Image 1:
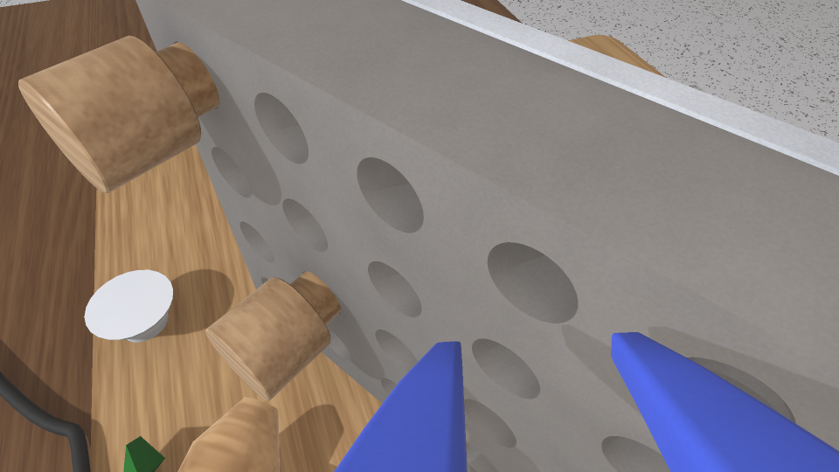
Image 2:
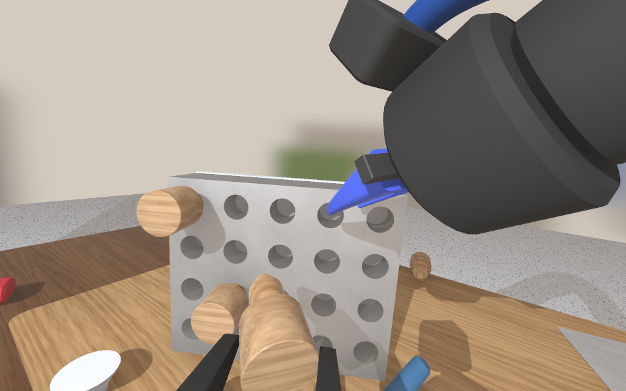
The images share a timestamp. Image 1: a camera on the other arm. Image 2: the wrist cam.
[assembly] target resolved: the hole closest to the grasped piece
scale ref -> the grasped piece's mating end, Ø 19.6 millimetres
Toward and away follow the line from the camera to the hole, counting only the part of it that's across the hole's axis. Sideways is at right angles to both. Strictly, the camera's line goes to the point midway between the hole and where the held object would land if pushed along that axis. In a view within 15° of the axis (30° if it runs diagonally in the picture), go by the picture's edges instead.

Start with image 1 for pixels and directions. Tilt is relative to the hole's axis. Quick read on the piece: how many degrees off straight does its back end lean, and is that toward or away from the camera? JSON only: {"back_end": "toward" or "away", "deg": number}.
{"back_end": "toward", "deg": 4}
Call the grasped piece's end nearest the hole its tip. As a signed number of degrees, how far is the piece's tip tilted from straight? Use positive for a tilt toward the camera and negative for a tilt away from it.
-4°
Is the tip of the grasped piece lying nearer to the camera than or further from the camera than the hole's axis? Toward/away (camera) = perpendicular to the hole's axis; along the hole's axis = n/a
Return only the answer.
nearer
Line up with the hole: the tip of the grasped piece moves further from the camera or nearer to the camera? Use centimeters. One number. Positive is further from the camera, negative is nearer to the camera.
0.40
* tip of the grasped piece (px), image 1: (261,404)
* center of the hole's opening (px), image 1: (394,289)
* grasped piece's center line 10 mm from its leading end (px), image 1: (240,449)
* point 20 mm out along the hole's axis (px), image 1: (343,338)
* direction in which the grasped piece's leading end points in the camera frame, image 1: [0.27, -0.80, 0.54]
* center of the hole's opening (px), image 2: (280,256)
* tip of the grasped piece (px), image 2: (263,279)
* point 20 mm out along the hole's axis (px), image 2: (274,267)
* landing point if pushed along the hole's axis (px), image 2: (280,251)
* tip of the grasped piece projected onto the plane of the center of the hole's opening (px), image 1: (393,280)
